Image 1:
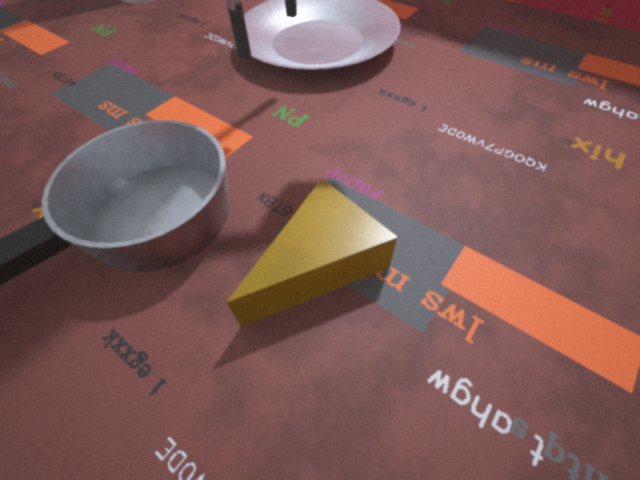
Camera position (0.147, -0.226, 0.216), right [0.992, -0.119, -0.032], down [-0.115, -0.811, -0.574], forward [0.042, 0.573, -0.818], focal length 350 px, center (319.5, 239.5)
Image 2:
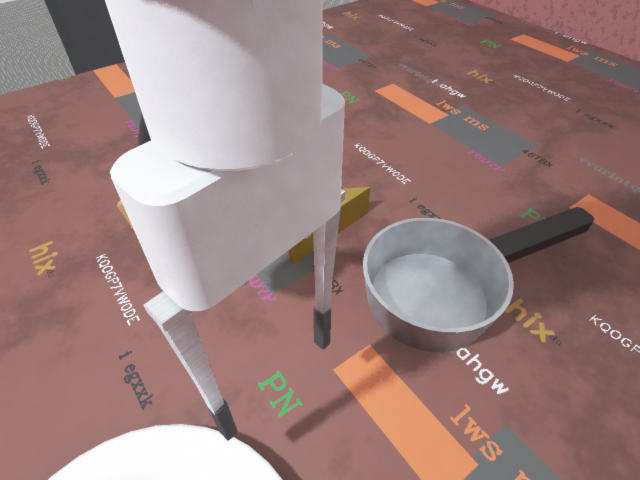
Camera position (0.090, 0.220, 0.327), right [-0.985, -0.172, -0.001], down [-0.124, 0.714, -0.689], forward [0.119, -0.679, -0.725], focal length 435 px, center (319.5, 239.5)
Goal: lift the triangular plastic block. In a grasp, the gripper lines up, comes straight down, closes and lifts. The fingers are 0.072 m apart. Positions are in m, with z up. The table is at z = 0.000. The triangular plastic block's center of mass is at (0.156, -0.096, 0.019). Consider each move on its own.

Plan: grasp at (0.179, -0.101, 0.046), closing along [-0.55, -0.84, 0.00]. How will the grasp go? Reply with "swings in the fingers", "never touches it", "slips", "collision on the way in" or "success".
never touches it

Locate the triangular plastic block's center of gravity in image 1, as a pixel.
(319, 250)

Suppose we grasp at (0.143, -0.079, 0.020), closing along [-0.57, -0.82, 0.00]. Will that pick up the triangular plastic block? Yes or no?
No
